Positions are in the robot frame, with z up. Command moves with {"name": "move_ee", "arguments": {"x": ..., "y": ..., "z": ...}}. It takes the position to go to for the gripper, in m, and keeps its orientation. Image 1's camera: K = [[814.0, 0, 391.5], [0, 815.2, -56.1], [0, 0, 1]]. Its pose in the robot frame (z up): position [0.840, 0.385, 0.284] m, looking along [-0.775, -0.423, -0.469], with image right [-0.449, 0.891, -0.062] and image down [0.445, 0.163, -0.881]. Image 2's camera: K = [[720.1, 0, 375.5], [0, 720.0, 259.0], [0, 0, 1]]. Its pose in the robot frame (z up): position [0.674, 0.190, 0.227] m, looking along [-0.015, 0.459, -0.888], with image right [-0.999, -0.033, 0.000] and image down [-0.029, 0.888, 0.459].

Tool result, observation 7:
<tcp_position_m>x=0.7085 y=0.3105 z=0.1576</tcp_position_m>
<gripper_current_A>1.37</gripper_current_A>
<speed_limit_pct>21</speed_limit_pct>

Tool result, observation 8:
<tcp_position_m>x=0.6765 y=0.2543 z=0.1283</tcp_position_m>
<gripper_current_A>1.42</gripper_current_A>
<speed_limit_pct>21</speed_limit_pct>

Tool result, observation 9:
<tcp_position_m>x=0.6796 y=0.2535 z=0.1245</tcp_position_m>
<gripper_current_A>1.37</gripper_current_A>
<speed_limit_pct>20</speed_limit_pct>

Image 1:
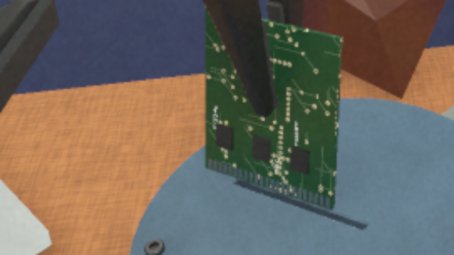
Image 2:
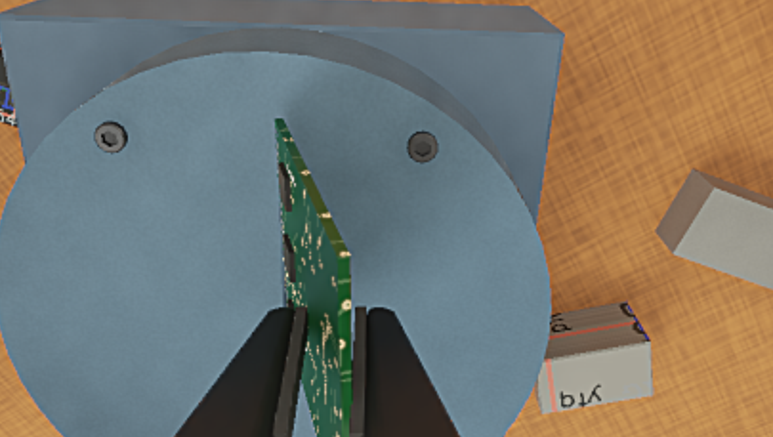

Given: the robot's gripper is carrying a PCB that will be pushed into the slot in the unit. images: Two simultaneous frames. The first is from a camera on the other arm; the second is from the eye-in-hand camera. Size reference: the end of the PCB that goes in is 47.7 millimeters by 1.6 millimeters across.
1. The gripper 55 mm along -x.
{"name": "move_ee", "arguments": {"x": 0.6246, "y": 0.2535, "z": 0.1245}}
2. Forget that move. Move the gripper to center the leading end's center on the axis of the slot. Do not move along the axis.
{"name": "move_ee", "arguments": {"x": 0.6794, "y": 0.2646, "z": 0.1245}}
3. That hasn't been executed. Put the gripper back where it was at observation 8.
{"name": "move_ee", "arguments": {"x": 0.6765, "y": 0.2543, "z": 0.1283}}
